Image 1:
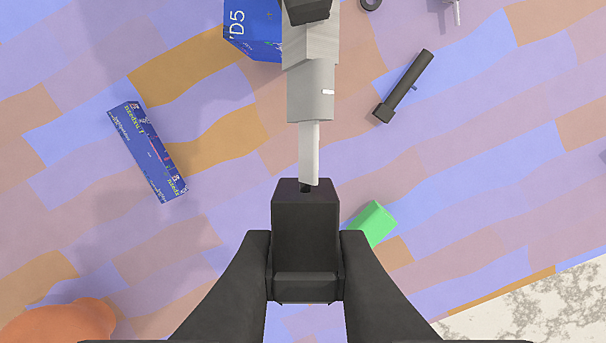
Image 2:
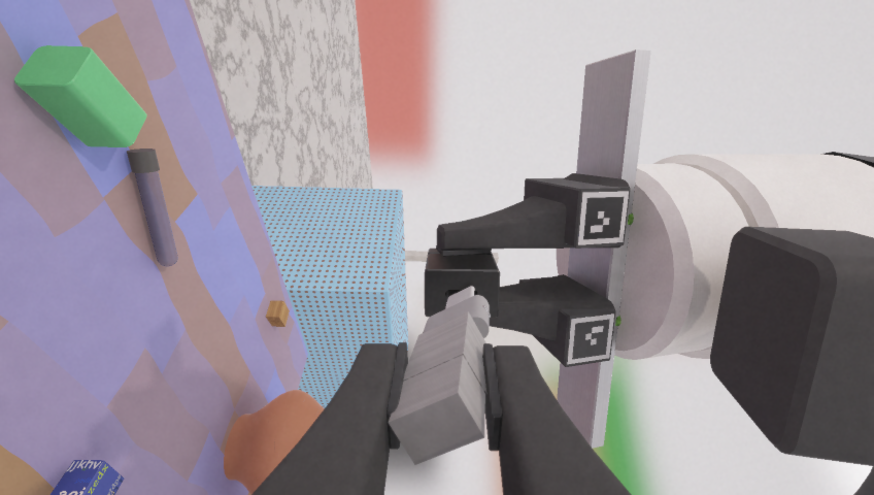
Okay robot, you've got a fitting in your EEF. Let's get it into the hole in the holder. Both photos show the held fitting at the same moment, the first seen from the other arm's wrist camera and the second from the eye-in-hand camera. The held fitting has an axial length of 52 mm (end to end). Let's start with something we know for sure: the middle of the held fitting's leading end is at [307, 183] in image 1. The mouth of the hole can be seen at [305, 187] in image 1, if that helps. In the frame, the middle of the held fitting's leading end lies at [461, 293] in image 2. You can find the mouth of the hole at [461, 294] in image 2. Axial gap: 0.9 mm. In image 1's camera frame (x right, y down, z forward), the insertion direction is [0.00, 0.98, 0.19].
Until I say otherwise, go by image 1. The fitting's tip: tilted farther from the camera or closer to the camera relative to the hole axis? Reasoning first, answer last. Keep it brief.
Tip at [307, 183]
30 mm back along its center line: [308, 49]
If it were straight, that would be at [308, 45]
The difference has a component of 3.3 px farther from the camera
At about 1.08 px/mm, that's 3.3 / 1.08 = 3.1 mm
Its tail end leans asin(3.1 / 30) = 6° that way, so its tip points closer to the camera
Answer: Closer
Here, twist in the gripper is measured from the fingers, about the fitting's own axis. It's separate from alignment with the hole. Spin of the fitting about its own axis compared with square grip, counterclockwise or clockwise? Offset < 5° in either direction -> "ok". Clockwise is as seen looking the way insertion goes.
Counterclockwise
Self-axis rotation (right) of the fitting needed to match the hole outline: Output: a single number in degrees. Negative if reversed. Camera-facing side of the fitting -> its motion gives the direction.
-30
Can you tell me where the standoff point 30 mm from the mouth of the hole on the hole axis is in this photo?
[305, 49]
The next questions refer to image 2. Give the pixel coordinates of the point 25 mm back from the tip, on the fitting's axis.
[453, 337]
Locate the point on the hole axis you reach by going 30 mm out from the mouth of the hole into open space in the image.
[467, 351]
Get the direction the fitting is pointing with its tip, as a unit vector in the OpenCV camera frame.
[0.12, -0.22, 0.97]
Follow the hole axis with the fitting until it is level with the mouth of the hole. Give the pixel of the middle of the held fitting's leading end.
[461, 292]
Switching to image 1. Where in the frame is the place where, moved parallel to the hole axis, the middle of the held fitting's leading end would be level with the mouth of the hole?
[307, 187]
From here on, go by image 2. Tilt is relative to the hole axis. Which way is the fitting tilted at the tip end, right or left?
Right
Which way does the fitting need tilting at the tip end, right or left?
Left
